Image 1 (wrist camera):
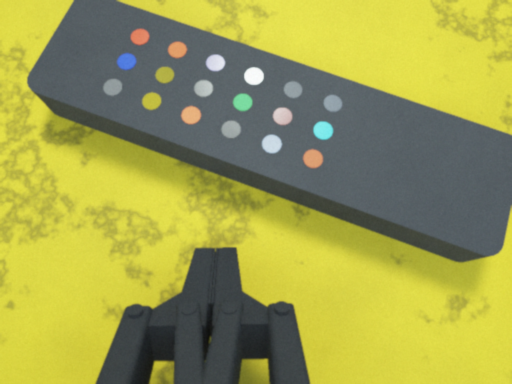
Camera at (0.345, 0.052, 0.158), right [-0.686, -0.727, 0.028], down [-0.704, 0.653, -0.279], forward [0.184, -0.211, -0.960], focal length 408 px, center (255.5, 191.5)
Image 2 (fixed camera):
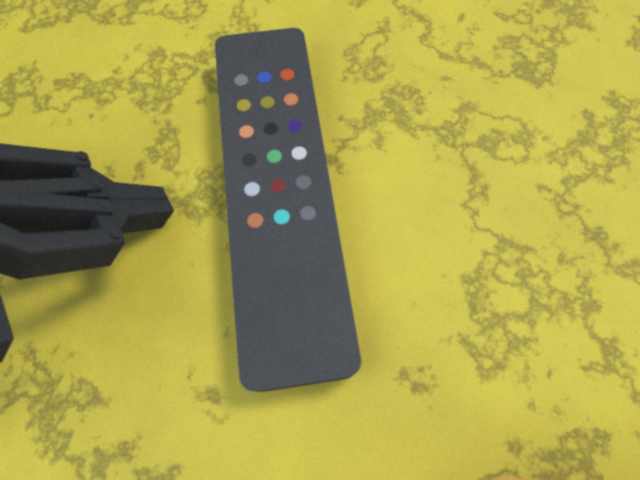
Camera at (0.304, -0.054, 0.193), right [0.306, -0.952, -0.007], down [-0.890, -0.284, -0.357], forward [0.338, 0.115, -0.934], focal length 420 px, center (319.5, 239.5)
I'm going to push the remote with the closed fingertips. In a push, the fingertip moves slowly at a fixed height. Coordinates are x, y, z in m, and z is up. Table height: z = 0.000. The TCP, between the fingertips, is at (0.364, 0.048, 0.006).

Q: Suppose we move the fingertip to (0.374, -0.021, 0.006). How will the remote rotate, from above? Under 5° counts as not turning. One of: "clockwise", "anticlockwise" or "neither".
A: anticlockwise

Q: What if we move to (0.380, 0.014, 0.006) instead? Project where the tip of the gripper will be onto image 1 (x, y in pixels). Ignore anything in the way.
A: (255, 175)

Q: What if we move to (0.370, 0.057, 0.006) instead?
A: (189, 268)

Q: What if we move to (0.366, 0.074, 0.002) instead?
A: (163, 310)

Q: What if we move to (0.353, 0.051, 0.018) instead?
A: (230, 292)
